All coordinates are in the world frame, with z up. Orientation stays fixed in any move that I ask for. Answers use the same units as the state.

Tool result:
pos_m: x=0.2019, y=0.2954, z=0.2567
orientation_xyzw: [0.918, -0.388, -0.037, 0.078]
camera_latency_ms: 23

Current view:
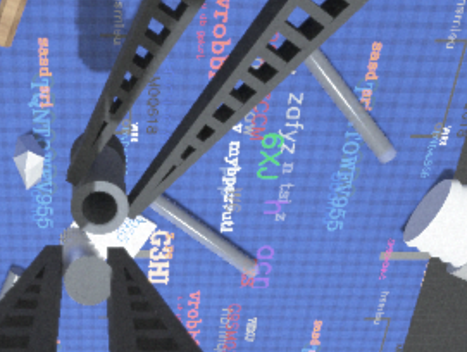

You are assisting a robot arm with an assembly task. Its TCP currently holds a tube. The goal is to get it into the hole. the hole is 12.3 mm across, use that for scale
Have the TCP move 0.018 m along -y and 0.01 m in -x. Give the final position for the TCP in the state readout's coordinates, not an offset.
x=0.1919, y=0.2774, z=0.2567
